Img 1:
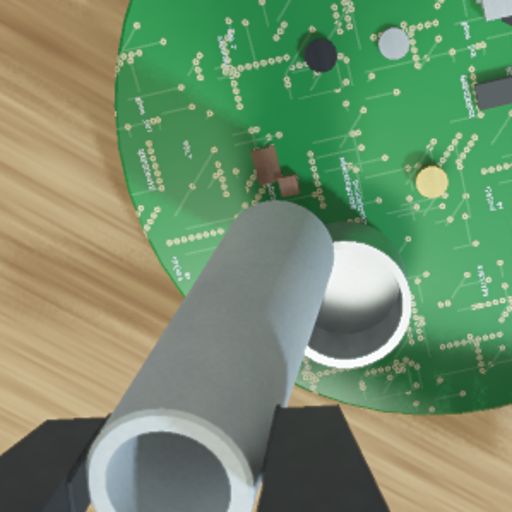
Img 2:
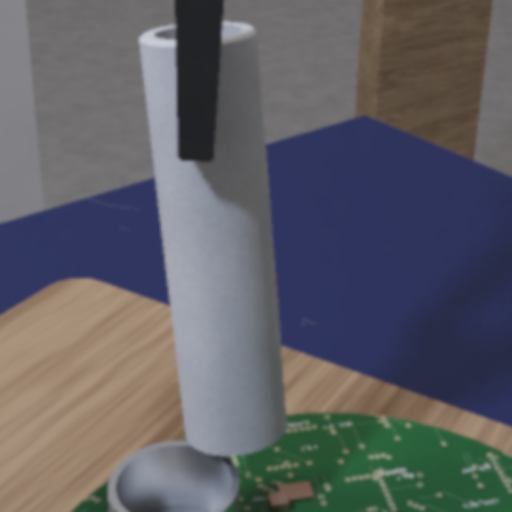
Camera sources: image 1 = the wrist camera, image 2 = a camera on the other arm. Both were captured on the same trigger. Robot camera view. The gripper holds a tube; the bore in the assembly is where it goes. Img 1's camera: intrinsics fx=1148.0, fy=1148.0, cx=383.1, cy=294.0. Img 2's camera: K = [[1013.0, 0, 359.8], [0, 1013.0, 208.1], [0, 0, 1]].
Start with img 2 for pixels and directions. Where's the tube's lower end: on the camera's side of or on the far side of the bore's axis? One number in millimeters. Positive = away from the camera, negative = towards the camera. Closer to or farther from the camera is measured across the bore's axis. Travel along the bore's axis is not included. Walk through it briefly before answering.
Img 2: tip at (236, 426), bore at (174, 482)
Img 1: tip at (279, 253), bore at (345, 305)
Let g be the gap along the axis, d the offset away from img 2's camera, and s the offset to the right in img 2
s ≈ 11.7 mm
In img 2 it looks 9.5 mm out along the axis: 0.75 g + 0.66 d - 0.03 s = 9.5
In img 1 it looks -11.6 mm across the axis (right is positive): -1.0 d - 0.1 s = -11.6
Solving: g = 4.0 mm, d = 10.4 mm
Final answer: 10.4

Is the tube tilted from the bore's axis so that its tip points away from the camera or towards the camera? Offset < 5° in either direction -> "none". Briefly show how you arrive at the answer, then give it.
If it were straight, the tube would be seen about 51° from end-on
It's seen about 58° from end-on
Its back end leans 58 - 51 = 7° away from the camera, so its tip points towards the camera
Final answer: towards

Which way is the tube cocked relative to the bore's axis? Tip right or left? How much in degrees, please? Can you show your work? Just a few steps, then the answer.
Tip at (236, 426)
50 mm back along its center line: (212, 182)
If it were straight, that would be at (238, 194)
The difference has a component of 24.6 px left
At about 5.79 px/mm, that's 24.6 / 5.79 = 4.2 mm
Its back end leans asin(4.2 / 50) = 5° that way, so its tip points right
Final answer: right, 5°
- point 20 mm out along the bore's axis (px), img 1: (345, 341)
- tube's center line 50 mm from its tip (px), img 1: (218, 381)
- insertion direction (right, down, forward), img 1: [-0.03, -0.29, 0.96]
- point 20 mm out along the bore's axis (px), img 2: (172, 394)
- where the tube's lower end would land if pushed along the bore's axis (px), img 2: (236, 442)
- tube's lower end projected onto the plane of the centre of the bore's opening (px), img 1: (280, 248)
